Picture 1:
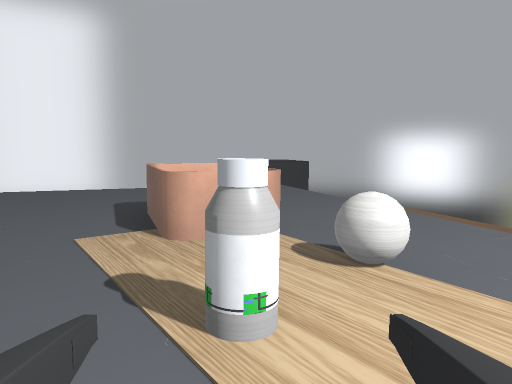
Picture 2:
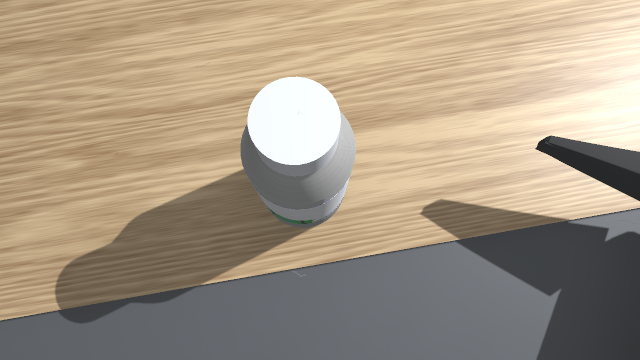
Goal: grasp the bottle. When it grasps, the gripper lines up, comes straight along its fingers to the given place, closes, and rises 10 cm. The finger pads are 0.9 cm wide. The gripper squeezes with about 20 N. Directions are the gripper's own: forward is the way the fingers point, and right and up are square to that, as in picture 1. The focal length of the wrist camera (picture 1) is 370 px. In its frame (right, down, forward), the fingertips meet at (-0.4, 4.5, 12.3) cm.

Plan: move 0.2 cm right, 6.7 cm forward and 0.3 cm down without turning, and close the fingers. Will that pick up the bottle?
No
